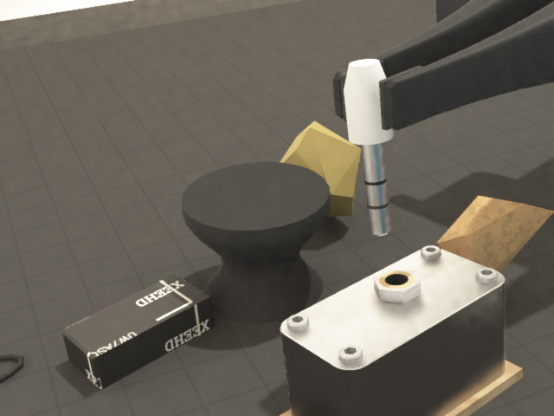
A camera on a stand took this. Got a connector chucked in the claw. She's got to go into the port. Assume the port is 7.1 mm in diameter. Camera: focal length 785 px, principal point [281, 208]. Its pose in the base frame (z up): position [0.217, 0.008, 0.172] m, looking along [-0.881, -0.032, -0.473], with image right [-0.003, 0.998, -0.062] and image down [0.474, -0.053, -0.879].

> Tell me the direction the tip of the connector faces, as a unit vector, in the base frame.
[0.11, 0.07, -0.99]
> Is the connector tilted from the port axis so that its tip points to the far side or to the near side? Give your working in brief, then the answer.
If it were straight, the connector would be seen about 63° from end-on
It's seen about 66° from end-on
Its back end leans 66 - 63 = 3° to the far side, so its tip points to the near side
Answer: Near side
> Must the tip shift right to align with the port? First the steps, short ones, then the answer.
Tip at [380, 232], port at [396, 279]
Gap along the axis ≈ 13.4 mm
Pushed straight in, it lands at [383, 271]
Its miss has a component of 12.9 px left
Scale that way ≈ 3.31 px/mm
Offset = 12.9 / 3.31 = 3.9 mm
Answer: Yes
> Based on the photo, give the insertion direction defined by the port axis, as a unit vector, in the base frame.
[0.07, 0.05, -1.00]
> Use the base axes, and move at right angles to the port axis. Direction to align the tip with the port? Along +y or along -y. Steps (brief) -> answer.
Move right ≈ 3.9 mm, along [0.08, 1.00, 0.06]
Move to the far side ≈ -5.3 mm, along [-0.99, 0.08, -0.06]
y: 3.9 × 1.0 + -5.3 × 0.08 = 3.5 mm
Answer: +y
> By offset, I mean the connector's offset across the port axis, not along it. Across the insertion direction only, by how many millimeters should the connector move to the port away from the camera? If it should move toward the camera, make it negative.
-5.3 mm
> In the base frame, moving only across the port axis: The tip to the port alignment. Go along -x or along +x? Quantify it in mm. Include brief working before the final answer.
Move right ≈ 3.9 mm, along [0.08, 1.00, 0.06]
Move to the far side ≈ -5.3 mm, along [-0.99, 0.08, -0.06]
x: 3.9 × 0.08 + -5.3 × -0.99 = 5.6 mm
Answer: 5.6 mm +x
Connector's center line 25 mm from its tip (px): [372, 154]
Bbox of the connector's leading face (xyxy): [373, 229, 387, 235]
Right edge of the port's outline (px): [408, 279]
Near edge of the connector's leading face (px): [380, 235]
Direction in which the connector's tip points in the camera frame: [0.13, 0.92, 0.37]
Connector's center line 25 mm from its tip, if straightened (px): [375, 155]
